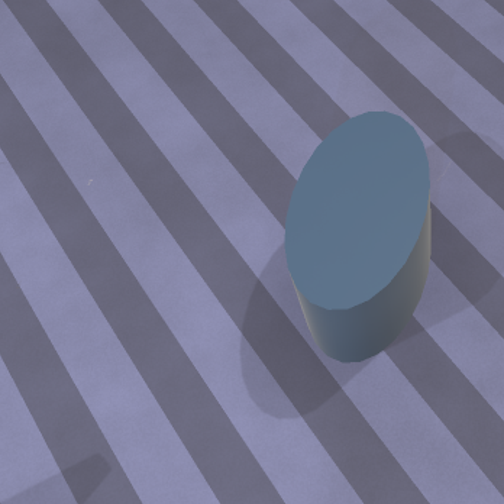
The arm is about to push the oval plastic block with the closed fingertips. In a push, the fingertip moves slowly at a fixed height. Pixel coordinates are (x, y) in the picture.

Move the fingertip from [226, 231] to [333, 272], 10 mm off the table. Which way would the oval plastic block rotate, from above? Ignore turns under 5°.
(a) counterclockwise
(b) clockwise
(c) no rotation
a
